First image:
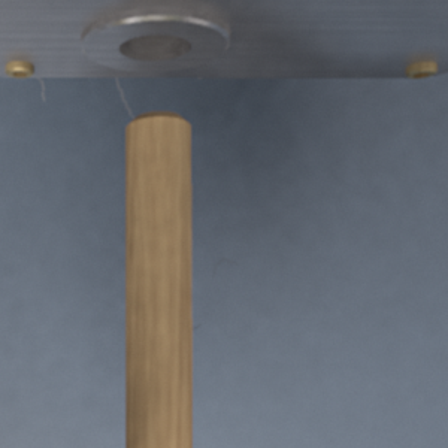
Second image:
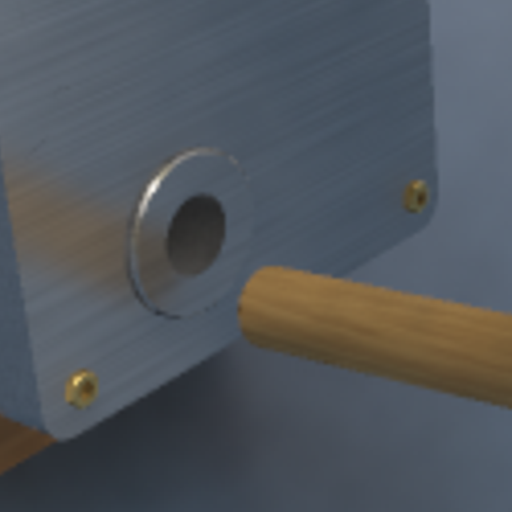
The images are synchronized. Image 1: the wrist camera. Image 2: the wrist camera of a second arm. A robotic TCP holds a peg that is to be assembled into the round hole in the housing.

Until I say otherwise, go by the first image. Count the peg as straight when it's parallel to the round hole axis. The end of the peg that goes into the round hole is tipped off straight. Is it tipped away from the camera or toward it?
away
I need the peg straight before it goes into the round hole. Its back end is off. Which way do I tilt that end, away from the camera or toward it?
Away from the camera.
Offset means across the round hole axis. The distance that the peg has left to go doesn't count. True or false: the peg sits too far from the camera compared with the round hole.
True
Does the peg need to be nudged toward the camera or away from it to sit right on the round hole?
Toward it
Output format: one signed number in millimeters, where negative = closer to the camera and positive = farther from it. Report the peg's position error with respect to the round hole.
7.5
